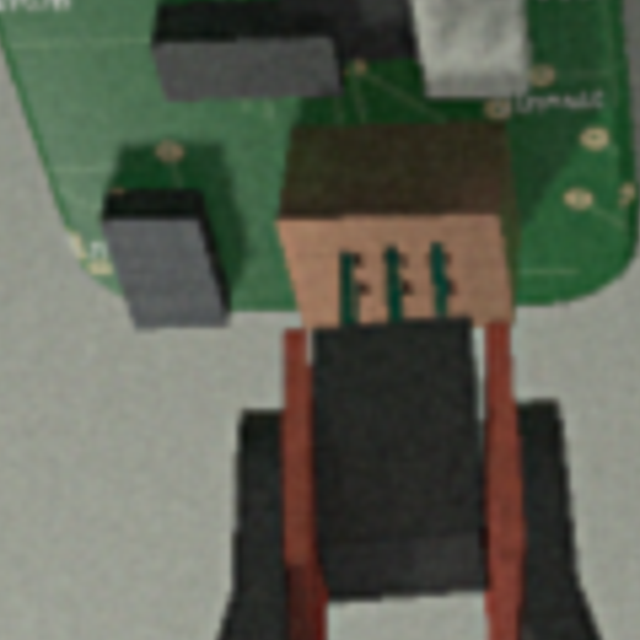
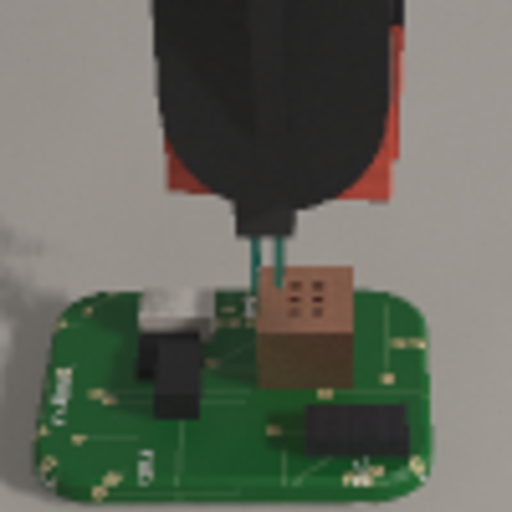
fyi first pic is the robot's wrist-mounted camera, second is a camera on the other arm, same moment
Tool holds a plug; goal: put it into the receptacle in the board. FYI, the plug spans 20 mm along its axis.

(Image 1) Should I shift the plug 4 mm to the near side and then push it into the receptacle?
No. That move goes the wrong way. Swing the plug's back end 6° left, pivoting on its tip. Move the plug 4 mm to the far side. Then push it straight in.

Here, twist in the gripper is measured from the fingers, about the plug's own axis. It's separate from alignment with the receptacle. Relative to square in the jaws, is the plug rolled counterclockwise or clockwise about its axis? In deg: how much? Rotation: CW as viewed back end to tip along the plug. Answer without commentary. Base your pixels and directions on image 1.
5° counterclockwise
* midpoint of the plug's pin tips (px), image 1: [394, 264]
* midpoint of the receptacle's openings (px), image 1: [398, 274]
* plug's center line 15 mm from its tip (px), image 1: [401, 483]
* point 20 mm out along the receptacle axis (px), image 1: [368, 566]
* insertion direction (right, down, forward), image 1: [0.09, -0.80, 0.59]
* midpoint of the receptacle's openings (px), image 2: [305, 298]
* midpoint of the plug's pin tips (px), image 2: [268, 275]
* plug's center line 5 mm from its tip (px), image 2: [267, 232]
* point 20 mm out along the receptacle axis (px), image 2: [303, 130]
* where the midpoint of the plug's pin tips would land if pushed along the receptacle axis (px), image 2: [268, 295]
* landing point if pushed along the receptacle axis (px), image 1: [397, 230]
